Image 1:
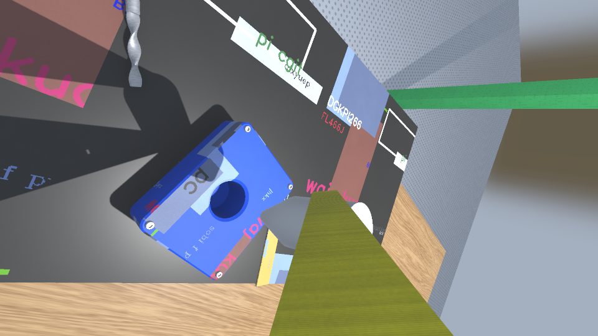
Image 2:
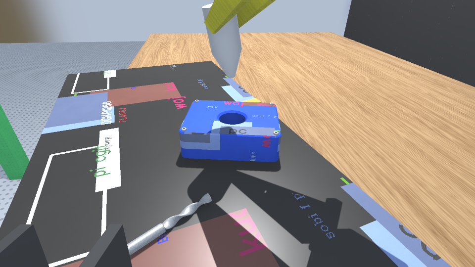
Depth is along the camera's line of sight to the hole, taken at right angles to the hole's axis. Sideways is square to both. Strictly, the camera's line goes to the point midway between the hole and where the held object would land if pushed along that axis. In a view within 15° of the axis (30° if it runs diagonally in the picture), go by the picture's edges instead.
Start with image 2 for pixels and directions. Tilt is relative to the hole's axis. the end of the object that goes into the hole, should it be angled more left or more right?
left
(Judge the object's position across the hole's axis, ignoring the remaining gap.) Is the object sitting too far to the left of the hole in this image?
Yes
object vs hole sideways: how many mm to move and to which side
1.2 mm, right
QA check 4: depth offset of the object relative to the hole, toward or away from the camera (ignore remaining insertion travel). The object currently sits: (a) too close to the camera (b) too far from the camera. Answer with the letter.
a
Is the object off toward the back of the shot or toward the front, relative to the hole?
Toward the front
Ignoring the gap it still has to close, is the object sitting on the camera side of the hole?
Yes
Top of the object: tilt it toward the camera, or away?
Away
